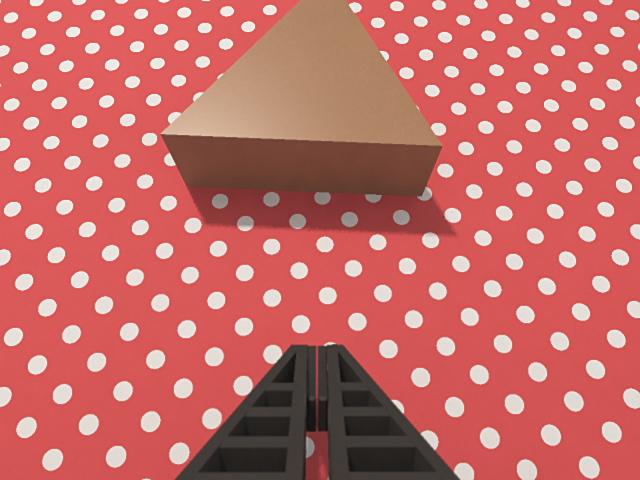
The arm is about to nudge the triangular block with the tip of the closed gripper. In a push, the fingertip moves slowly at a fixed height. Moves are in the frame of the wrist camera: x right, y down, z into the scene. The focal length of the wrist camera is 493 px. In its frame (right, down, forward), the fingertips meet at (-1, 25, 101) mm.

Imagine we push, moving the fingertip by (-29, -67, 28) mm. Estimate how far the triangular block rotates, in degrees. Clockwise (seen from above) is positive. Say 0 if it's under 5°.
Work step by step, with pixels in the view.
The push goes from (317, 359) to (208, 77).
In the view, it goes mostly up.
The center of mass is at (311, 110). Projected to the push's height, it's at (311, 104).
The push's line passes left of the center of mass.
Pushing up, left of the center of mass, turns it clockwise.
Answer: 42
